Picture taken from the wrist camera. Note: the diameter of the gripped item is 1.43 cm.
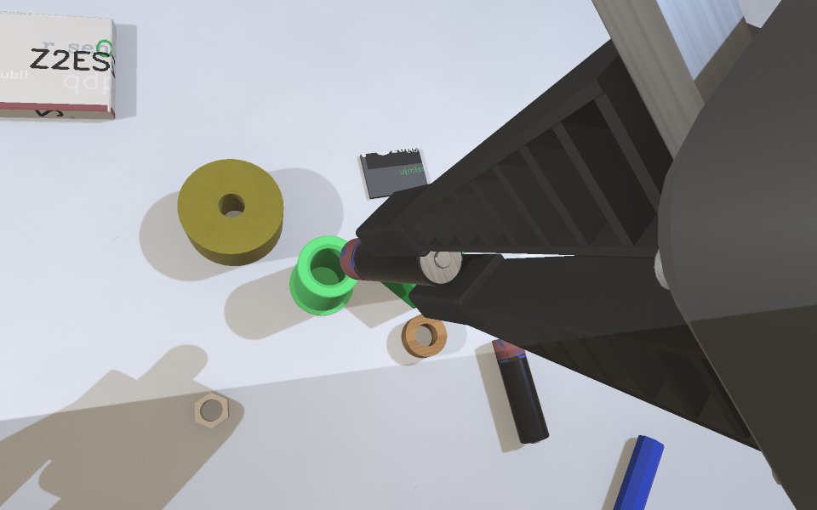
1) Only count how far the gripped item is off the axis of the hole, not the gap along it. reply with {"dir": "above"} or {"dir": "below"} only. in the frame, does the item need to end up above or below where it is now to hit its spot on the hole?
{"dir": "above"}
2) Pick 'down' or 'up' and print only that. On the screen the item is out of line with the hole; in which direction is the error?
down
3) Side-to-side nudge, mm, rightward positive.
-6 mm
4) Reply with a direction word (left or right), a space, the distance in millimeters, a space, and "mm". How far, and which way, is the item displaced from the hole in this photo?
right 6 mm
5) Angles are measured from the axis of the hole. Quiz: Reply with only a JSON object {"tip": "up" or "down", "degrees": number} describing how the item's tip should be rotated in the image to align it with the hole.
{"tip": "down", "degrees": 12.7}
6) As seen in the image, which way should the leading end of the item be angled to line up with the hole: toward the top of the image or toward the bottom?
bottom
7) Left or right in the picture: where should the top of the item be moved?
Left
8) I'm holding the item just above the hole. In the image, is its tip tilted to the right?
No
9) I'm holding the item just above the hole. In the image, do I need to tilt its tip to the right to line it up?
Yes
